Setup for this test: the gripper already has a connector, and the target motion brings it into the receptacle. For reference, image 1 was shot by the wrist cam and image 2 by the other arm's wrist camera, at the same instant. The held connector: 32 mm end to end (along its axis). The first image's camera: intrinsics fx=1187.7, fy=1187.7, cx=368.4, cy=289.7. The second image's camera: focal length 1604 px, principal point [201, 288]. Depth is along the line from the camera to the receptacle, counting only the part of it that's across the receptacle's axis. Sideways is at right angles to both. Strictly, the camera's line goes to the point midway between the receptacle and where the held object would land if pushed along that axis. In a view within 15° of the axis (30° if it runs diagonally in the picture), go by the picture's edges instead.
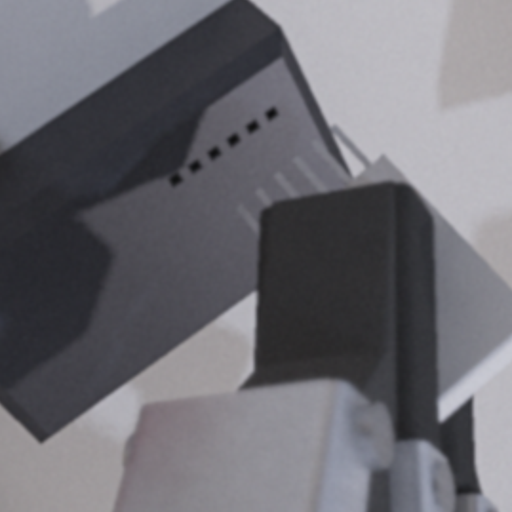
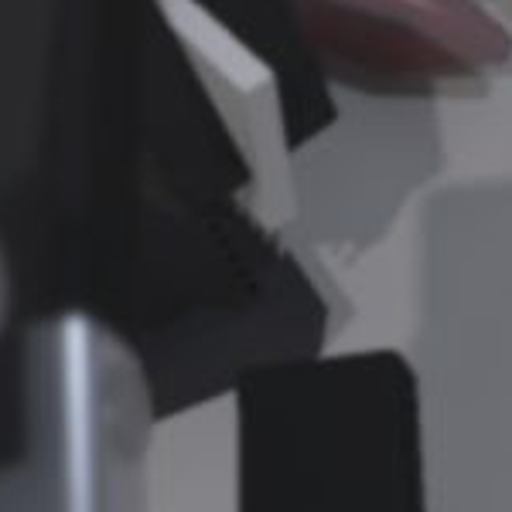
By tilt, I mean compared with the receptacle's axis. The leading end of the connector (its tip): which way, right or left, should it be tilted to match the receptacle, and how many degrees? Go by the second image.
Left, 10°
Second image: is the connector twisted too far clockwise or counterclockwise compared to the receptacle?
counterclockwise
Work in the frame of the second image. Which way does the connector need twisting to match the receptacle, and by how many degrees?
Clockwise, 10°
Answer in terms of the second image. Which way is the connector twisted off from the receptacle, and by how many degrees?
Counterclockwise, 10°
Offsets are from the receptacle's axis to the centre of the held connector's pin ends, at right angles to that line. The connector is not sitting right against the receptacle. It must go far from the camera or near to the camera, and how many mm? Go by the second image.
Far from the camera, by 2.7 mm.
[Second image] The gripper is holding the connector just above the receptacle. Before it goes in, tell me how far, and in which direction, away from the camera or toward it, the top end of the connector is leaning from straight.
5 degrees, toward the camera
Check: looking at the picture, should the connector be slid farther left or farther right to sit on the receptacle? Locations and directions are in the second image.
Farther left
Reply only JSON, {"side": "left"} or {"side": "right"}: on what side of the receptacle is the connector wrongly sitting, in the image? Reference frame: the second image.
{"side": "right"}
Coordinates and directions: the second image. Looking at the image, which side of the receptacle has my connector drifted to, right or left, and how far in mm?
Right, 1.9 mm
